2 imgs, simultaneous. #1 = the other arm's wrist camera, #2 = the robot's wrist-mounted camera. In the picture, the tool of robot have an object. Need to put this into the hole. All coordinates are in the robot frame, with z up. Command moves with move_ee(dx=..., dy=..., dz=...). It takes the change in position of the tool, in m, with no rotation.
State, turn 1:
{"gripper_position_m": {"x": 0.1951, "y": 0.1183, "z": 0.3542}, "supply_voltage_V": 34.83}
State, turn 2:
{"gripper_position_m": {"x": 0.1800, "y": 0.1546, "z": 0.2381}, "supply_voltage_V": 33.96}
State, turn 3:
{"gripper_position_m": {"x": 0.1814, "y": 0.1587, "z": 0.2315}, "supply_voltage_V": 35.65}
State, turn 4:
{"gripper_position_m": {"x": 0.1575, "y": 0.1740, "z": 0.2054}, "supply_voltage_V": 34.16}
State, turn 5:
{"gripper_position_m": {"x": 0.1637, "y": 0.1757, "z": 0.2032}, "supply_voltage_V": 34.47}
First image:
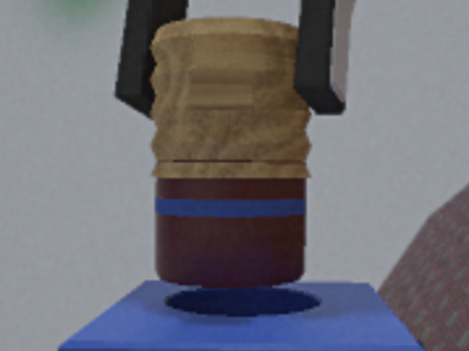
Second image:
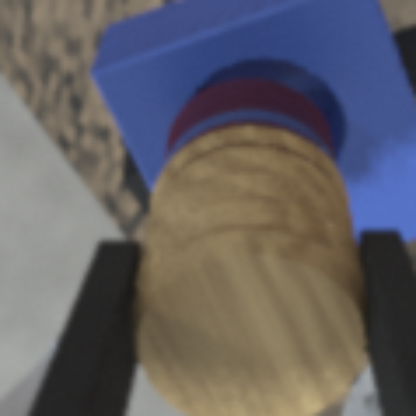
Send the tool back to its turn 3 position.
move_ee(dx=0.0177, dy=-0.0170, dz=0.0283)
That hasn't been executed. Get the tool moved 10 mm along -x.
move_ee(dx=-0.0100, dy=0.0000, dz=0.0000)
